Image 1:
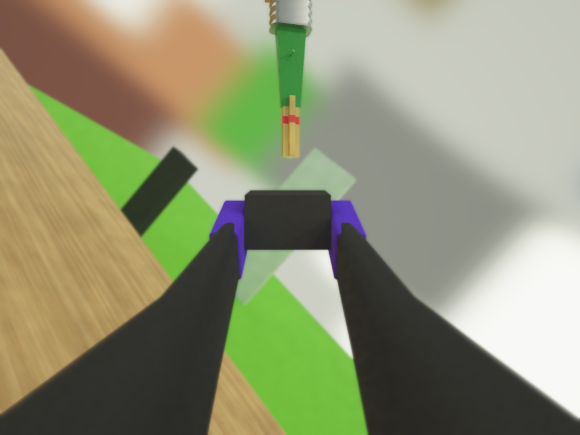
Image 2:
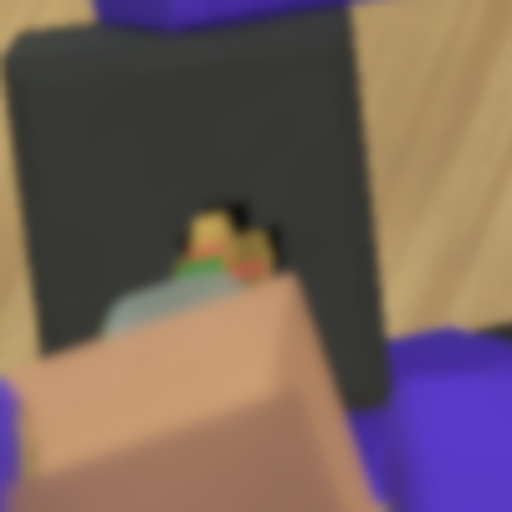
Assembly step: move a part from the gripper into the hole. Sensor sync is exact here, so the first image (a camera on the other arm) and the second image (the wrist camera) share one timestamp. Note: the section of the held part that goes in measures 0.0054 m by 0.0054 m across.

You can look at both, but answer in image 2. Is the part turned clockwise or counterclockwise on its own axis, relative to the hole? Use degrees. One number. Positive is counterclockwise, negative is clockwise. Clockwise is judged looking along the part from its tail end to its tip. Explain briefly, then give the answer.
Across its tip, its midline runs from (182, 271) to (266, 241)
Matched to the hole, that would run from (180, 261) to (269, 251)
So it's rolled about 13° counterclockwise
Answer: 13

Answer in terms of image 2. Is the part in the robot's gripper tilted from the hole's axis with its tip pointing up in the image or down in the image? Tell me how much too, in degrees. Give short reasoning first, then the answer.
Tip at (224, 256)
50 mm back along its center line: (210, 465)
If it were straight, that would be at (210, 465)
The difference has a component of 0.0 px up in the image
At about 21.65 px/mm, that's 0.0 / 21.65 = 0.0 mm
Its tail end leans asin(0.0 / 50) = 0° that way
Answer: 0°

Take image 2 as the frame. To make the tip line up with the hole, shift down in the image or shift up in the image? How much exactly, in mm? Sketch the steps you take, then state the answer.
Tip at (224, 256), hole at (231, 253)
Gap along the axis ≈ 11.5 mm
Pushed straight in, it lands at (226, 223)
Its miss has a component of 29.9 px up in the image
Scale that way ≈ 15.35 px/mm
Offset = 29.9 / 15.35 = 1.9 mm
Answer: down, 1.9 mm

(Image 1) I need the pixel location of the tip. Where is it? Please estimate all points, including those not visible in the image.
(290, 156)

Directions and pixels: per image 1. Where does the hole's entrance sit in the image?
(284, 192)

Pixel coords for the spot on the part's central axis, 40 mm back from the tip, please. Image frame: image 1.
(290, 34)

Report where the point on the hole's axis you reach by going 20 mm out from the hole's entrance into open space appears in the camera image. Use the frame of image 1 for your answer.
(284, 130)

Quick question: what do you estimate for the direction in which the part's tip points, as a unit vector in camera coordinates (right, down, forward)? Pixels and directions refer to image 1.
[0.00, 1.00, -0.02]

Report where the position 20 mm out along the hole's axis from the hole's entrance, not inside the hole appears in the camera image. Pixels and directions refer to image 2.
(228, 317)

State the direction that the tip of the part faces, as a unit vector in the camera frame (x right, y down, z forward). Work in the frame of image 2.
[0.03, -0.27, 0.96]

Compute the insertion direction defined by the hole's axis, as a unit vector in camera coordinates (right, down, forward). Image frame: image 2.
[0.03, -0.27, 0.96]

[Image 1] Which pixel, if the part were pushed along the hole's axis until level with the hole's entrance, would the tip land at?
(290, 192)

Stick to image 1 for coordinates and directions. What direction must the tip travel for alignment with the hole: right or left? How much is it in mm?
left, 2.0 mm

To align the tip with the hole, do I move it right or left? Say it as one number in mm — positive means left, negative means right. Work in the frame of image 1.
2.0
